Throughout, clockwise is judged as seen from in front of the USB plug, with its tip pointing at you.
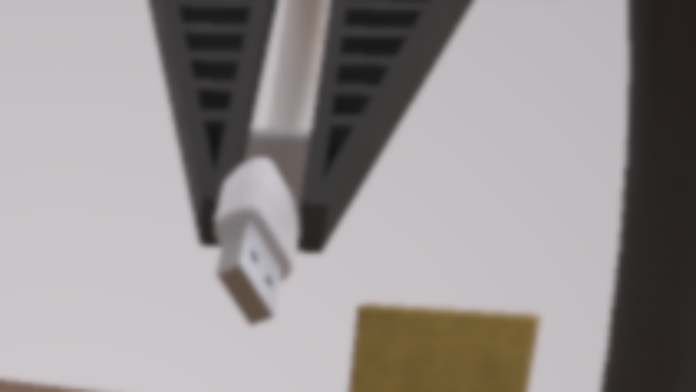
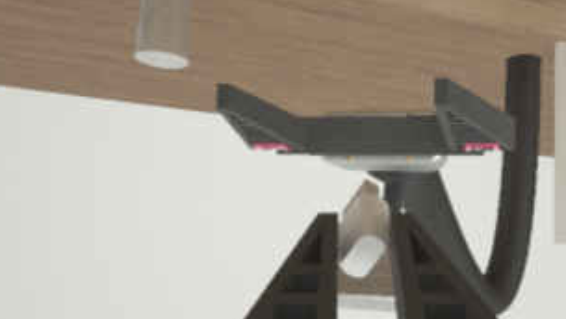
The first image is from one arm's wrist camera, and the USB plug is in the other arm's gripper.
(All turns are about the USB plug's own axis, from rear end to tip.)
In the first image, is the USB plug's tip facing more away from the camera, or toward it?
Toward
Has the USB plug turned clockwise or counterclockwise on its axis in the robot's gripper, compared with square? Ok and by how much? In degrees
Counterclockwise, 31.7 deg
